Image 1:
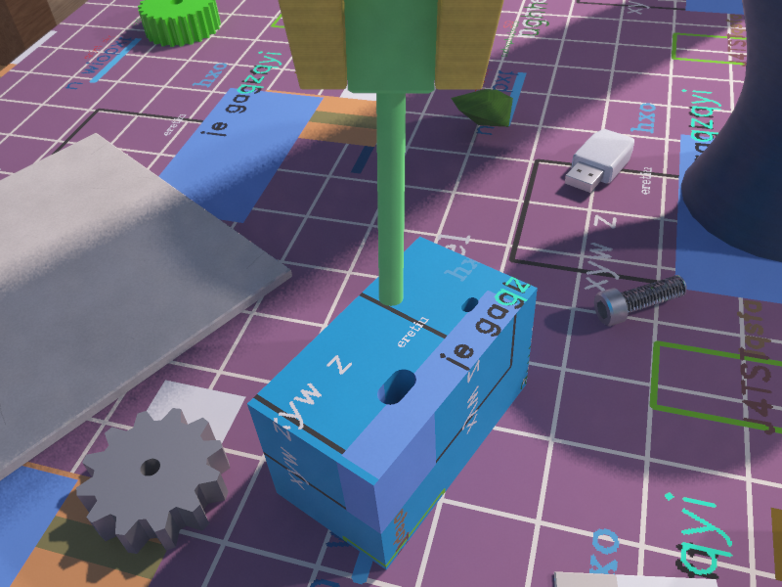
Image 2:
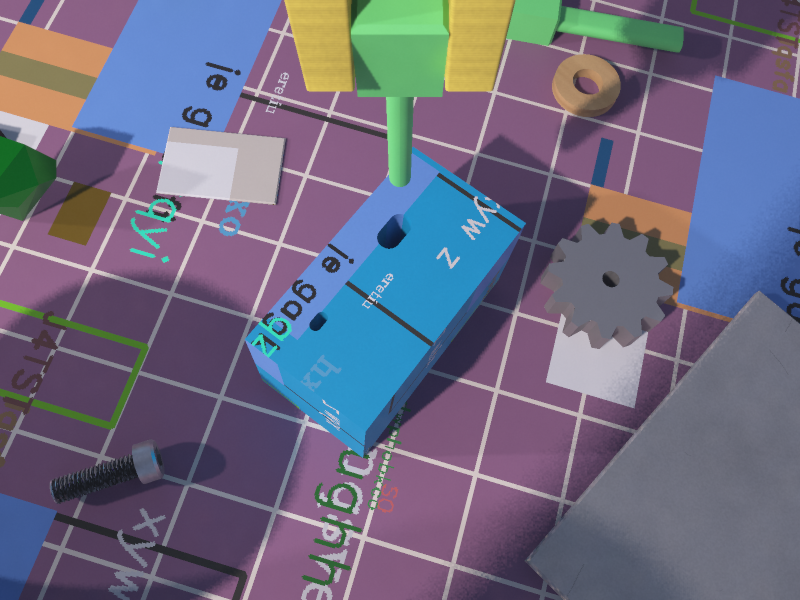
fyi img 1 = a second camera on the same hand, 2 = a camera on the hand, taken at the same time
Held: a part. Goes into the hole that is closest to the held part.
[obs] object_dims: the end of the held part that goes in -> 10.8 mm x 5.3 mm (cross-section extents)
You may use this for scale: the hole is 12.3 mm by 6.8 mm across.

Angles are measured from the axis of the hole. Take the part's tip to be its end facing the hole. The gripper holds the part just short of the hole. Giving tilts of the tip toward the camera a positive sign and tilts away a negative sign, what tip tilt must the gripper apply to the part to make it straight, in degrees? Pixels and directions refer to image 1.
-7.4°

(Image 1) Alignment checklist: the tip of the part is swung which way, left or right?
left

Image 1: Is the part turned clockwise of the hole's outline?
No.

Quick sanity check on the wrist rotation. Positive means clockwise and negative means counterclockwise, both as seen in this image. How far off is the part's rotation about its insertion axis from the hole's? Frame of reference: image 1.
-36.9°
